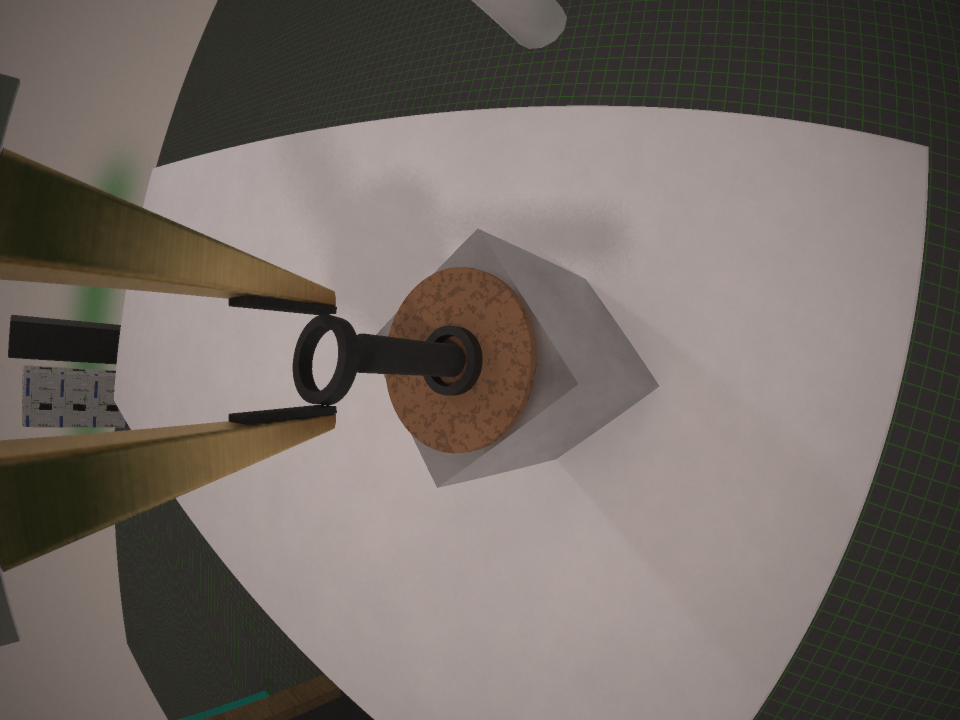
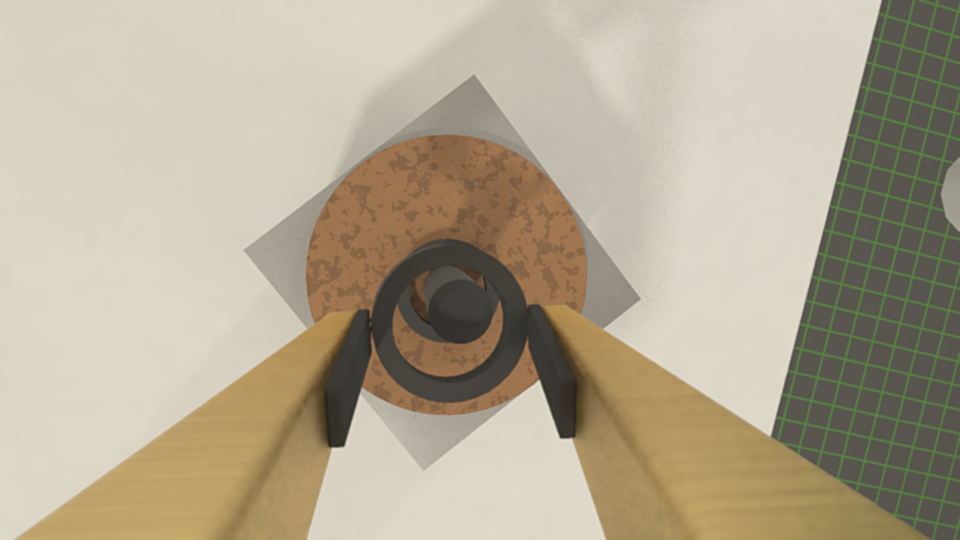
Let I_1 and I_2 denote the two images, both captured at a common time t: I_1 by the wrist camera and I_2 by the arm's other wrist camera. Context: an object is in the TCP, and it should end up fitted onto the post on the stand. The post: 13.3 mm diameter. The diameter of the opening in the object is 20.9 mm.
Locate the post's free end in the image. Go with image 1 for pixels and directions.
[356, 352]
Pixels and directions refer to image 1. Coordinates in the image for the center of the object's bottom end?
[331, 361]
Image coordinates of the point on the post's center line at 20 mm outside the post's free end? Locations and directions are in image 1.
[306, 348]
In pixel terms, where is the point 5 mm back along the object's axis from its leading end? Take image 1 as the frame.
[318, 358]
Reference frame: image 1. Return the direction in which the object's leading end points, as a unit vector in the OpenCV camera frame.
[0.58, 0.15, 0.80]
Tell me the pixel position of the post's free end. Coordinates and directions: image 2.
[461, 313]
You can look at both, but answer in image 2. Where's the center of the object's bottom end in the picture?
[447, 320]
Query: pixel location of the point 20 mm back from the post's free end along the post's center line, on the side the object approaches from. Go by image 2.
[470, 327]
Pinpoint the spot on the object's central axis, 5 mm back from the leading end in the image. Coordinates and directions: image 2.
[451, 324]
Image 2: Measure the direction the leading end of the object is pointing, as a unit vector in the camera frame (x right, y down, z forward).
[-0.19, -0.06, 0.98]
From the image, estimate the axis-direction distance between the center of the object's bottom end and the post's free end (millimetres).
10.2 mm
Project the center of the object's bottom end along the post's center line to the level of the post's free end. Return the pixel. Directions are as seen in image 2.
[444, 313]
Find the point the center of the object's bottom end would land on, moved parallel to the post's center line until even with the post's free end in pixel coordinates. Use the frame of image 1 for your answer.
[355, 362]
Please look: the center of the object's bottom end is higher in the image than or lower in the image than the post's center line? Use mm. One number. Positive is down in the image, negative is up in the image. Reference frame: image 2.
0.1
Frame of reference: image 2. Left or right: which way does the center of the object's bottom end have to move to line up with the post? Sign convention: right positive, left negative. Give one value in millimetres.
3.4
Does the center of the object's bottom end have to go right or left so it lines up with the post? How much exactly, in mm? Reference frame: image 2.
Right, 3.4 mm
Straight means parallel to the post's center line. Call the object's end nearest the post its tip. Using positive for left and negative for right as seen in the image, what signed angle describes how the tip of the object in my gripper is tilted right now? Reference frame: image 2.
5°
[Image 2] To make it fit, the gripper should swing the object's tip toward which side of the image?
Right
